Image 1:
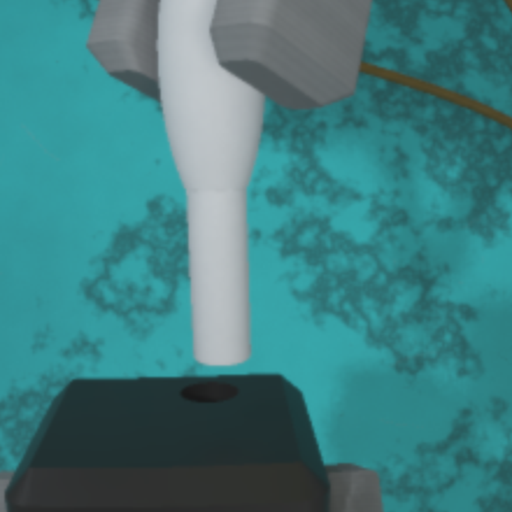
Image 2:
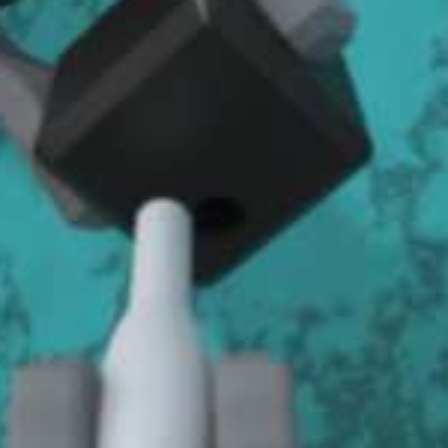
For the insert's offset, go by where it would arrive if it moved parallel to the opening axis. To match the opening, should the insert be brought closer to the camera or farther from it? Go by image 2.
Farther
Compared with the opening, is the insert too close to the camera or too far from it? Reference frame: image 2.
Too close
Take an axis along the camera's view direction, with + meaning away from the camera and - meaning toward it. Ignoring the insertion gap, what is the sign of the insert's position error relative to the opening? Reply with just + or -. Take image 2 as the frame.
-
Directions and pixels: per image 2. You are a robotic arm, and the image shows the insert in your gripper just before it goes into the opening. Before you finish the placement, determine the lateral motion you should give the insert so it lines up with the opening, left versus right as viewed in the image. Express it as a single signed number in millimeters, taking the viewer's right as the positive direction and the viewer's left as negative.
+5.8 mm
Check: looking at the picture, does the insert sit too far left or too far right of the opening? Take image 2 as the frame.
Too far left
